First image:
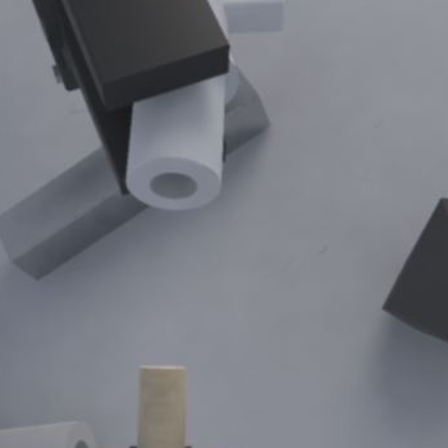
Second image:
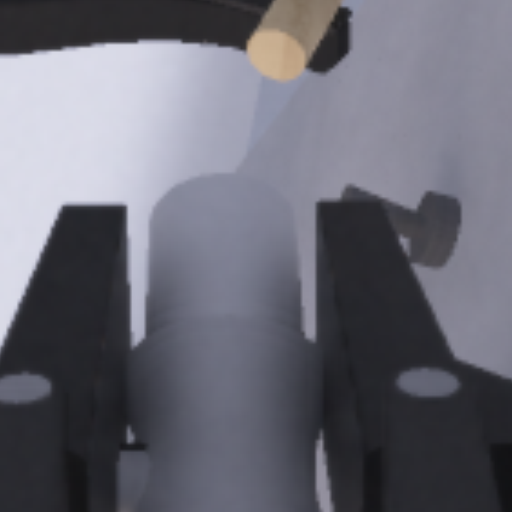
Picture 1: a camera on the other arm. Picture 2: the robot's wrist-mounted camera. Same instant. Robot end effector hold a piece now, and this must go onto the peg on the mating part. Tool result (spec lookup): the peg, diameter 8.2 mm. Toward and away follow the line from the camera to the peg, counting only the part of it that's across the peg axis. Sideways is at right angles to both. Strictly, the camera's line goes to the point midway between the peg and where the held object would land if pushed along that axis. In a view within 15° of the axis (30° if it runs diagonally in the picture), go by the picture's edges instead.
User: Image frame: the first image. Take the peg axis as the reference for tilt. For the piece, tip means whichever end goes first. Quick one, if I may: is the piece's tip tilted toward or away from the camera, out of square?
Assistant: Toward
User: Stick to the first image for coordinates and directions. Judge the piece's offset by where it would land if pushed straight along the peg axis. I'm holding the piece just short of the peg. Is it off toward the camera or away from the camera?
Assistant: It's off away from the camera.
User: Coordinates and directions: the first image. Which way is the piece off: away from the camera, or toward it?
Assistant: away
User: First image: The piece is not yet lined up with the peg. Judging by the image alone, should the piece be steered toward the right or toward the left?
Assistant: Toward the left
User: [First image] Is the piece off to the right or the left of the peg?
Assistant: It's off to the right.
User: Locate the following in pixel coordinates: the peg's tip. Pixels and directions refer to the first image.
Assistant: (163,367)
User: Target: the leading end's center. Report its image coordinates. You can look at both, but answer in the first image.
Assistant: (173,186)
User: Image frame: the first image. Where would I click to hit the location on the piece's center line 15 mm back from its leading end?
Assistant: (178,118)
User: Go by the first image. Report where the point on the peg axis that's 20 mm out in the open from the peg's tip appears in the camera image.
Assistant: (165,250)
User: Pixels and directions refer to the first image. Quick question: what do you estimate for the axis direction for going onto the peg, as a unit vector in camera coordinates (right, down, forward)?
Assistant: [-0.03, 1.00, -0.05]
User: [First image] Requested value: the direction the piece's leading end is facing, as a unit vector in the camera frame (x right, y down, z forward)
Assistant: [-0.07, 0.91, -0.41]
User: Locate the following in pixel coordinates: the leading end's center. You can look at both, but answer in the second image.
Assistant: (222,225)
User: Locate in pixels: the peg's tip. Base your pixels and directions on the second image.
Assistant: (276,55)
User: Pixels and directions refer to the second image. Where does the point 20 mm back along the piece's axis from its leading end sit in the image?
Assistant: (224,358)
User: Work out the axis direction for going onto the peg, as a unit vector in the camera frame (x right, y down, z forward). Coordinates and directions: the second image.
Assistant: [0.37, -0.61, 0.70]
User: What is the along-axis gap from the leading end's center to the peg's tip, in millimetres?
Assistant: 32
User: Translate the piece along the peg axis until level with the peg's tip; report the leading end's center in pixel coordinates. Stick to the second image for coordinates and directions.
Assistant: (310,67)
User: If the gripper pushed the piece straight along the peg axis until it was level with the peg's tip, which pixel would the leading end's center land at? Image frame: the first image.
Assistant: (169,365)
